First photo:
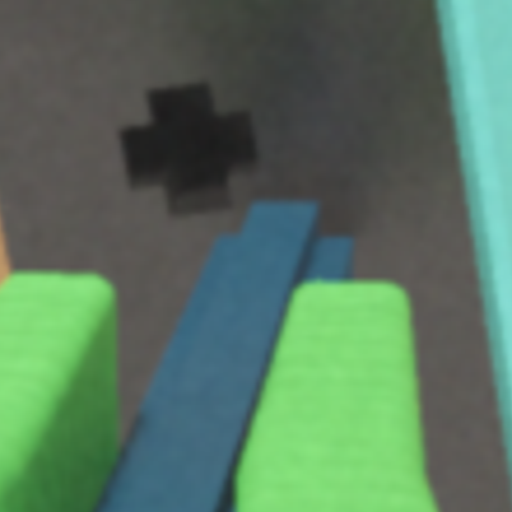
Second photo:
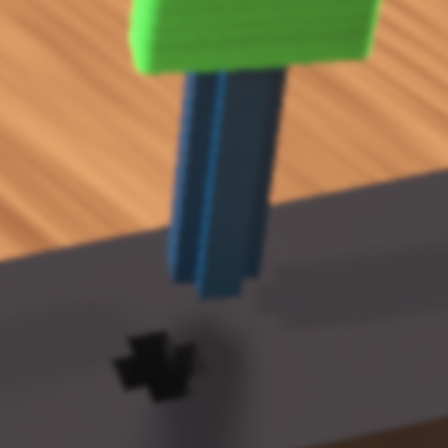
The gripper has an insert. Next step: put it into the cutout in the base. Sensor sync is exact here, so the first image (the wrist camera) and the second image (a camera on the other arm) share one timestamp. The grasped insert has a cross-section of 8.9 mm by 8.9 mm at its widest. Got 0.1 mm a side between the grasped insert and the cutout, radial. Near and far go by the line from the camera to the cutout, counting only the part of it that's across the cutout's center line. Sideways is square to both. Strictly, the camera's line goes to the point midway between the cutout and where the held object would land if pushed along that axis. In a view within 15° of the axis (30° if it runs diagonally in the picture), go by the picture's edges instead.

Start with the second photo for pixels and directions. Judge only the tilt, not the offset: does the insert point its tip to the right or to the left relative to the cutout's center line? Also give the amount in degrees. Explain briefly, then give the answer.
Tip at [212, 268]
20 mm back along its center line: [228, 132]
If it were straight, that would be at [226, 129]
The difference has a component of 2.1 px to the right
At about 10.41 px/mm, that's 2.1 / 10.41 = 0.2 mm
Its rear end leans asin(0.2 / 20) = 1° that way, so its tip points to the left
Answer: Left, 1 degree

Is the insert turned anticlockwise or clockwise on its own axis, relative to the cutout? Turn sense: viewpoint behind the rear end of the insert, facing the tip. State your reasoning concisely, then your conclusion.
Across its tip, its midline runs from [173, 271] to [251, 265]
Matched to the cutout, that would run from [175, 276] to [249, 260]
So it's rolled about 9° clockwise
Answer: Clockwise

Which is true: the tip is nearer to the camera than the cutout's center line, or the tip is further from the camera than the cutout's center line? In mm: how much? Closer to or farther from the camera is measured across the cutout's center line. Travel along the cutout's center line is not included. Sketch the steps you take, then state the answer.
The second photo: tip at [212, 268], cutout at [160, 366]
The first photo: tip at [286, 265], cutout at [189, 150]
Let g be the gap along the axis, d the offset away from the second photo's camera, and s the offset to the right in the second photo
s ≈ 4.3 mm
In the second photo it looks 10.4 mm out along the axis: 0.65 g + 0.76 d - 0.01 s = 10.4
In the first photo it looks 9.0 mm across the axis (right is positive): 0.98 d + 0.21 s = 9.0
Solving: g = 6.4 mm, d = 8.3 mm
Answer: Further, 8.3 mm

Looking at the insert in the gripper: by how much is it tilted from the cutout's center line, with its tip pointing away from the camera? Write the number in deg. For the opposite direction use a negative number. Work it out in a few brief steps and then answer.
If it were straight, the insert would be seen about 42° from end-on
It's seen about 41° from end-on
Its rear end leans 42 - 41 = 1° nearer to the camera, so its tip points further from the camera
Answer: 1
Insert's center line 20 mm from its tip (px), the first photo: [251, 366]
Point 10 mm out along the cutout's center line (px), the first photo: [170, 189]
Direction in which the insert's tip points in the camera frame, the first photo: [0.00, -0.29, 0.96]
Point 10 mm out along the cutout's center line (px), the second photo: [166, 300]
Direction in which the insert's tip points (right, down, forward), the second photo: [-0.02, 0.65, 0.76]
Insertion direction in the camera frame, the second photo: [-0.01, 0.67, 0.74]
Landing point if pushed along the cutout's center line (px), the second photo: [208, 309]
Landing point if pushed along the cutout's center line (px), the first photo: [294, 238]

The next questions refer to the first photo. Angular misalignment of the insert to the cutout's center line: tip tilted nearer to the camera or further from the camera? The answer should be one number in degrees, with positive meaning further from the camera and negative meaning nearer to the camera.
-1
